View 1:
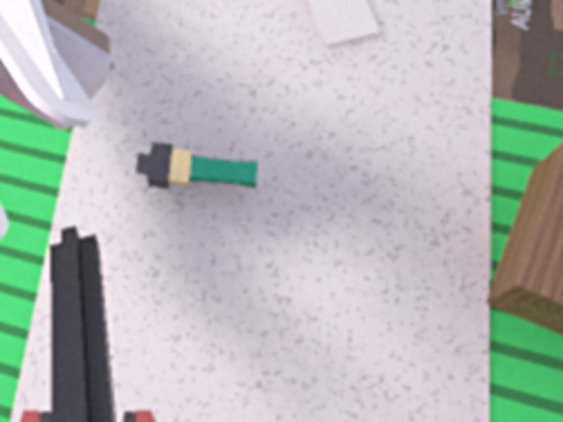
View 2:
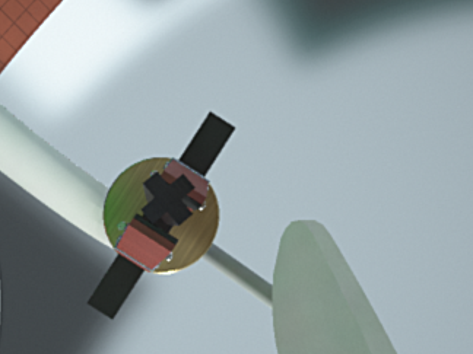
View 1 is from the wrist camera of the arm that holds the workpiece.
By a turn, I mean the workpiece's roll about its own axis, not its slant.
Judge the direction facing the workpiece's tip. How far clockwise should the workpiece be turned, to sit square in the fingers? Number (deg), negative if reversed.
-17
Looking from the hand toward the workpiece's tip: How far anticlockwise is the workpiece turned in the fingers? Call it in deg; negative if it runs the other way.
17
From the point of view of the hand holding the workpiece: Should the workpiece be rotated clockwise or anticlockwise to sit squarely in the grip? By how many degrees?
Clockwise, 17 deg
